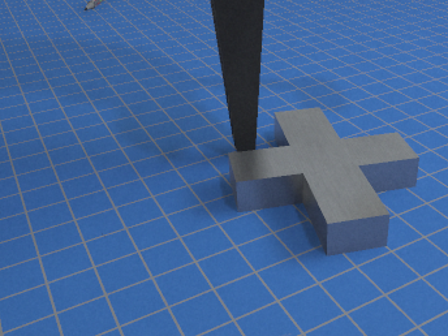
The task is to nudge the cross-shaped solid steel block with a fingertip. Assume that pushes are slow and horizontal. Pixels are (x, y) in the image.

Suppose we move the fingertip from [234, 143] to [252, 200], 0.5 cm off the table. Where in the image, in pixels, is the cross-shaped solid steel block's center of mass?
[322, 170]

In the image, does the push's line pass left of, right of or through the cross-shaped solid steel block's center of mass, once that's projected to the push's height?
Left of it

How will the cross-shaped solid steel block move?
It slides, and turns counterclockwise by about 30° (seen from above).
